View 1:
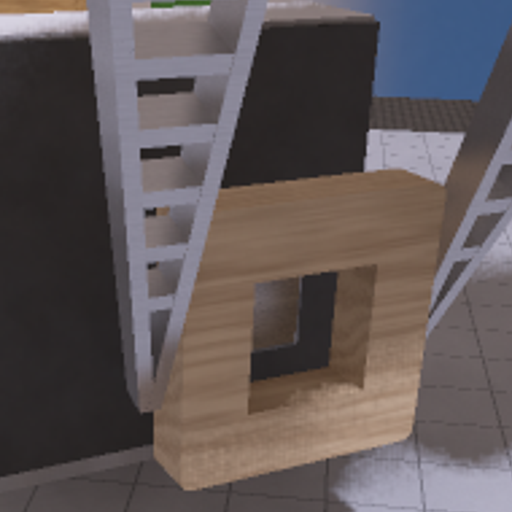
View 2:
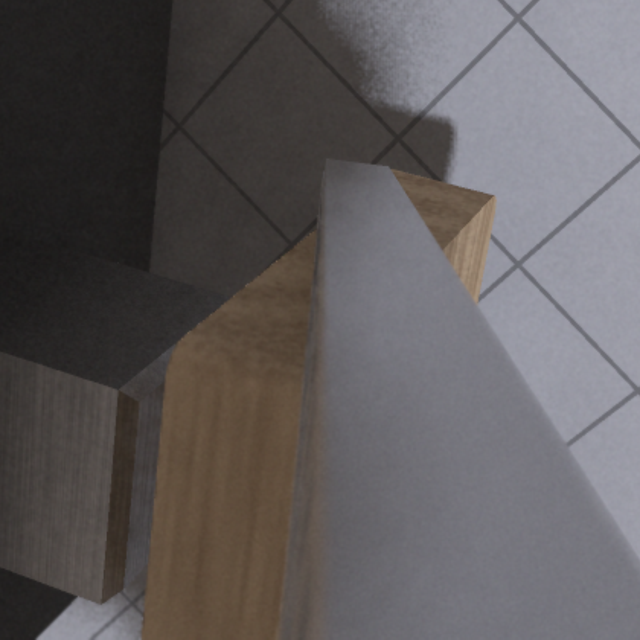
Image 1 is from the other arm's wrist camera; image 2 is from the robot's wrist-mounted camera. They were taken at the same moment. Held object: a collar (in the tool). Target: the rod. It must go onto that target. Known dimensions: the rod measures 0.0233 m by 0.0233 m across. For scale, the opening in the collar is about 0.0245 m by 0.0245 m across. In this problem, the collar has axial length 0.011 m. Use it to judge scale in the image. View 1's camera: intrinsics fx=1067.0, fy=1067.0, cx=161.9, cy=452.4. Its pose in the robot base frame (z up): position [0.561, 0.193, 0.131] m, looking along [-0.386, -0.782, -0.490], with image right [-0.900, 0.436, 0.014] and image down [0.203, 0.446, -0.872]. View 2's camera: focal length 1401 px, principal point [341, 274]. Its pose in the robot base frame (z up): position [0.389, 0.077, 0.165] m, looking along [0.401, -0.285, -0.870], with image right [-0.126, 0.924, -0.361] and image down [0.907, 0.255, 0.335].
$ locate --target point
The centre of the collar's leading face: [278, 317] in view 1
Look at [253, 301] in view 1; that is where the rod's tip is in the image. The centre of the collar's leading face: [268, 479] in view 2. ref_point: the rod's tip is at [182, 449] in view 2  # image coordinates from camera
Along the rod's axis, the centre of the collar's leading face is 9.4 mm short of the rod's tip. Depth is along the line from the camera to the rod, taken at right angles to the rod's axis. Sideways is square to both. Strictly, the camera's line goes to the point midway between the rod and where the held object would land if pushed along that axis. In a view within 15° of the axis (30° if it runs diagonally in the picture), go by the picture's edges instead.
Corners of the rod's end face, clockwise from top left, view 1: [207, 256], [302, 242], [294, 341], [204, 358]
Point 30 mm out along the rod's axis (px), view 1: [341, 360]
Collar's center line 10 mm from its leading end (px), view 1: [307, 337]
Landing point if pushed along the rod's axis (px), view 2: [181, 450]
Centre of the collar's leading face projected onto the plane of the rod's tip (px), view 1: [253, 300]
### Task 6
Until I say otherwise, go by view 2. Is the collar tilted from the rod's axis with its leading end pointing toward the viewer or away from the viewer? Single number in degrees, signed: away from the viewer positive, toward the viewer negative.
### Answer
0
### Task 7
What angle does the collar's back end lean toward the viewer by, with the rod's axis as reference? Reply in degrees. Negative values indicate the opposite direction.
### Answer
0
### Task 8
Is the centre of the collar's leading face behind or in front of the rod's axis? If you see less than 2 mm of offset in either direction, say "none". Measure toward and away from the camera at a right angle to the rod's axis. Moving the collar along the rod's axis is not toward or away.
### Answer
none
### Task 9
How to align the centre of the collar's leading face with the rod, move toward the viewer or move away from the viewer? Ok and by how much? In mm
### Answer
0.1 mm away
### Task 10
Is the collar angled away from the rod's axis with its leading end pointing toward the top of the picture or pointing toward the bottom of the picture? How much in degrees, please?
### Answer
0°
